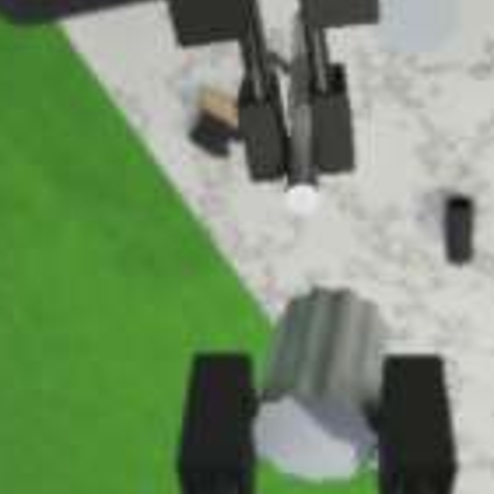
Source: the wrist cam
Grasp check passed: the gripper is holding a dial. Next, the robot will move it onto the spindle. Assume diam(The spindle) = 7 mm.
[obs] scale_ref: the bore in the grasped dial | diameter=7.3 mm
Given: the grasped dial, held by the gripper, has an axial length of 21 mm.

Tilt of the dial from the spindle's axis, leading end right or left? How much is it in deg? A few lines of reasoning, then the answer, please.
Leading end at [333, 330]
20 mm back along its center line: [314, 431]
If it were straight, that would be at [334, 435]
The difference has a component of 20.2 px left
At about 7.77 px/mm, that's 20.2 / 7.77 = 2.6 mm
Its rear end leans asin(2.6 / 20) = 7° that way, so its leading end points right
Answer: right, 7 degrees
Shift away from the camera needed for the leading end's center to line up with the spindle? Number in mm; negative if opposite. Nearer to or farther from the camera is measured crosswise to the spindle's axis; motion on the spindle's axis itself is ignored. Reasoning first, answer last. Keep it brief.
Leading end at [333, 330], spindle at [302, 199]
Gap along the axis ≈ 48.2 mm
Pushed straight on, it lands at [330, 162]
Its miss has a component of 37.1 px toward the camera
Scale that way ≈ 4.31 px/mm
Offset = 37.1 / 4.31 = 8.6 mm
Answer: 8.6
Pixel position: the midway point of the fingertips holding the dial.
[317, 401]
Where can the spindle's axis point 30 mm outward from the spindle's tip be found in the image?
[299, 295]
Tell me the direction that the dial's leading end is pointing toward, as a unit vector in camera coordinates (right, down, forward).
[0.17, -0.69, 0.70]
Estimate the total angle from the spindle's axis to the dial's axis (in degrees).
8 degrees
